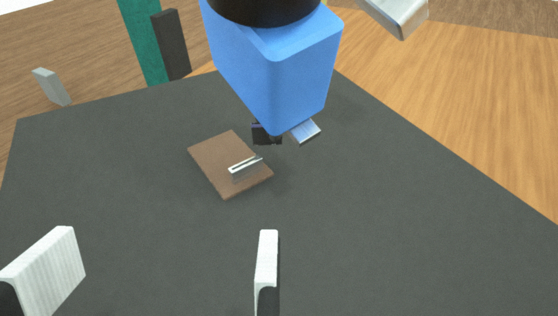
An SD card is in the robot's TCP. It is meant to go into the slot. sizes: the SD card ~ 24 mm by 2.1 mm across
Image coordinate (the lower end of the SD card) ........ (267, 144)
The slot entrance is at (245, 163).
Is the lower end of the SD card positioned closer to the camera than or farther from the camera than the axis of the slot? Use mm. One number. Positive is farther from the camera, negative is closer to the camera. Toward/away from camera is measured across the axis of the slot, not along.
19.6
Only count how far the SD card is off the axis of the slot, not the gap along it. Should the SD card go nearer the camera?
Yes
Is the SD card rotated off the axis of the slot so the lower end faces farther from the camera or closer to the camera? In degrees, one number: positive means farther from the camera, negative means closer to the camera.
20
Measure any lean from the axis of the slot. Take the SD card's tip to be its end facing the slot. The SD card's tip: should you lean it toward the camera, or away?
toward
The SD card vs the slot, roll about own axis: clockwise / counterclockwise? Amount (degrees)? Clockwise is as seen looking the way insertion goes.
Clockwise, 32 degrees
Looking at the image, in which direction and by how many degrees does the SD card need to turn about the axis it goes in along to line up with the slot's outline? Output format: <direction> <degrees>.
counterclockwise 32
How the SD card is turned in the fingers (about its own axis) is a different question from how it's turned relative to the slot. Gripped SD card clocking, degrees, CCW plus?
-32°
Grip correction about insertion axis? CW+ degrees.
-32°
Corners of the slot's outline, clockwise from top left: (231, 168), (257, 155), (259, 157), (232, 170)
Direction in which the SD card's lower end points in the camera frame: [-0.02, 0.45, 0.89]
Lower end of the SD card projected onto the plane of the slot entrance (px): (267, 144)
